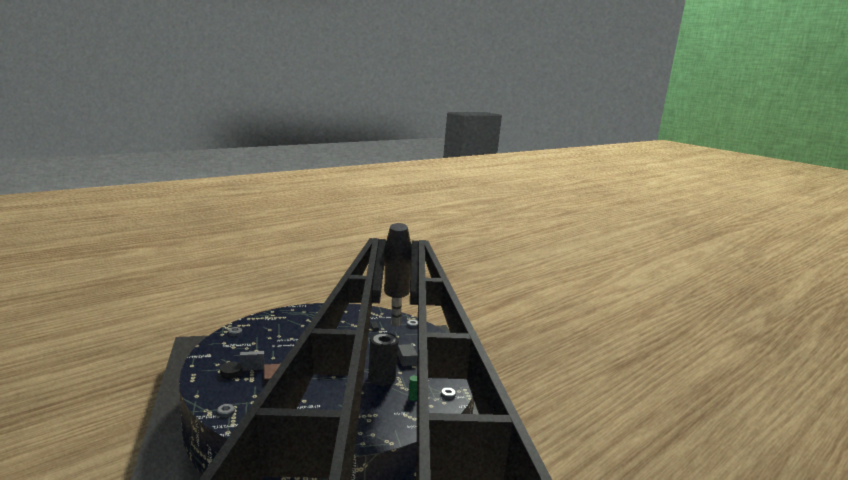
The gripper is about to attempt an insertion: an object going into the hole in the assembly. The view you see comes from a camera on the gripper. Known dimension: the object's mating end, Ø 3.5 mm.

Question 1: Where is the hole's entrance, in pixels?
x=384, y=339
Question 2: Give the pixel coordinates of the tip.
x=396, y=324
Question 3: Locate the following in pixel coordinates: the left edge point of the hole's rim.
x=378, y=338
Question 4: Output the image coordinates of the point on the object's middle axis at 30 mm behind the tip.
x=398, y=249
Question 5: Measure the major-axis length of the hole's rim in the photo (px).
12 px
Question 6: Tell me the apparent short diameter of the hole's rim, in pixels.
6 px
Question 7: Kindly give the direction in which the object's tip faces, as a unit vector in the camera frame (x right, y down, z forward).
[-0.05, 0.89, 0.46]
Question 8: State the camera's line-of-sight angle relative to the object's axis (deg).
54 degrees
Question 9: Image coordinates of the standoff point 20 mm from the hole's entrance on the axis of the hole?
x=387, y=284
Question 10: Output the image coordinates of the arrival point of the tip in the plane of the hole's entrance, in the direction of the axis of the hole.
x=395, y=328
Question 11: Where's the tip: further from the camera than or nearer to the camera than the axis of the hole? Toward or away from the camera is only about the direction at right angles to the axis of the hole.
further
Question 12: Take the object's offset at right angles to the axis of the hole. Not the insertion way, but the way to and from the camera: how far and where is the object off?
8.4 mm too far from the camera
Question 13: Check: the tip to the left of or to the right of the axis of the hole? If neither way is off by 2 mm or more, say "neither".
right
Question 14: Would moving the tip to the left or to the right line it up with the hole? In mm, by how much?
left, 3.7 mm
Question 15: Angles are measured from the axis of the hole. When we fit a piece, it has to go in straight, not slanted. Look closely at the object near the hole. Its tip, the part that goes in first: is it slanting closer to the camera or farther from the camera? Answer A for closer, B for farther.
B
